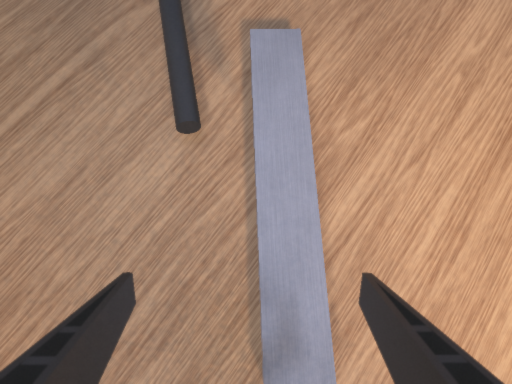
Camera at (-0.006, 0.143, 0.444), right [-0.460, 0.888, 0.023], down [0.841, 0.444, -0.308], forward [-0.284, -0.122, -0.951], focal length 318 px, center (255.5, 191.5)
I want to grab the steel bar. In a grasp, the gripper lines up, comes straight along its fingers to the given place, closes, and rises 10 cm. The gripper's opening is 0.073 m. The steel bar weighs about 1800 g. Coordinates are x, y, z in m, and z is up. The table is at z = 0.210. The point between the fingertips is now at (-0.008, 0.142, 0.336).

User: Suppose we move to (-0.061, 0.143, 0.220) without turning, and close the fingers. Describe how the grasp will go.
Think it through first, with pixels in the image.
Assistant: Open fingertips: (233, 222) and (334, 223)
Their height above the table: 0.010 m
Way in: clear.
The fingers overlap it by 0.017 m from their tips.
Width at the pads: 0.042 m
Once gripped, the pads press on it head-on.
Weight: about 1800 g
Center of mass: (284, 181)
That's more twist than the pads can resist.
Answer: It swings in the fingers, since they grip too far from its center of mass.
